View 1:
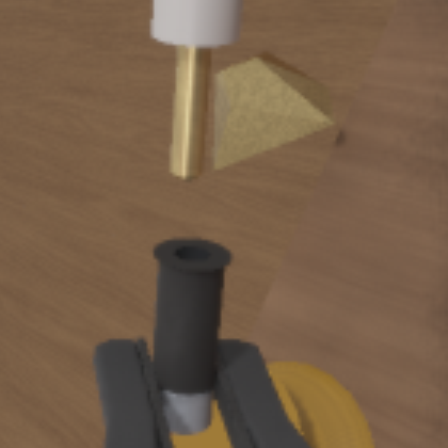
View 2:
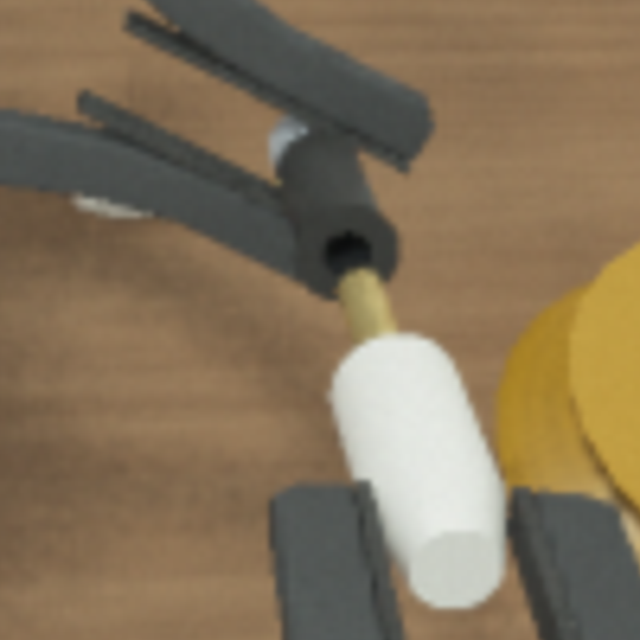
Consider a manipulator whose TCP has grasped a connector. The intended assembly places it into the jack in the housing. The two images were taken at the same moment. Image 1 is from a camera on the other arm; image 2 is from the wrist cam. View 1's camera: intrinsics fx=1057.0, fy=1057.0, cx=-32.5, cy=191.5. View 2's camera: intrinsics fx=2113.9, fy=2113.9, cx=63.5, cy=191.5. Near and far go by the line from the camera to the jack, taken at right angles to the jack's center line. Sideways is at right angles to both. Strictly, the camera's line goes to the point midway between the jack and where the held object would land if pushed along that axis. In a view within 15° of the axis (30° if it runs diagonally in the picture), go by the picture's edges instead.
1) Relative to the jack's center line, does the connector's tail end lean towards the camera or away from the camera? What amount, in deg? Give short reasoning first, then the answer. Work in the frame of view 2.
If it were straight, the connector would be seen about 30° from end-on
It's seen about 30° from end-on
Its tail end leans 30 - 30 = 0°
Answer: 0°

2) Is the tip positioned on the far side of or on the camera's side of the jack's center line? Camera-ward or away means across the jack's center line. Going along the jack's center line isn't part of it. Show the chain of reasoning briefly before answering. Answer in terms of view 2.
View 2: tip at [358, 287], jack at [346, 253]
View 1: tip at [186, 176], jack at [192, 254]
Let g be the gap along the axis, d the offset away from view 2's camera, and s the offset to the right in view 2
s ≈ 0.0 mm
In view 2 it looks 3.1 mm out along the axis: 0.48 g + 0.88 d = 3.1
In view 1 it looks 9.8 mm out along the axis: 0.91 g + 0.36 d + 0.21 s = 9.8
Solving: g = 12.0 mm, d = -3.0 mm
Answer: camera's side
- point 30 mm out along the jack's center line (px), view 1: [208, 30]
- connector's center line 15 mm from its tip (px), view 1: [194, 60]
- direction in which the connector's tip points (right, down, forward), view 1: [0.01, 0.93, 0.37]
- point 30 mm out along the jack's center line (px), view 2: [404, 420]
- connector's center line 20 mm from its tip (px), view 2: [399, 403]
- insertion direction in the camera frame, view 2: [-0.04, -0.43, 0.90]
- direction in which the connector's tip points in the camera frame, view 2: [-0.04, -0.43, 0.90]
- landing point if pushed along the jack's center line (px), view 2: [338, 227]
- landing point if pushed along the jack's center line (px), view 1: [180, 261]
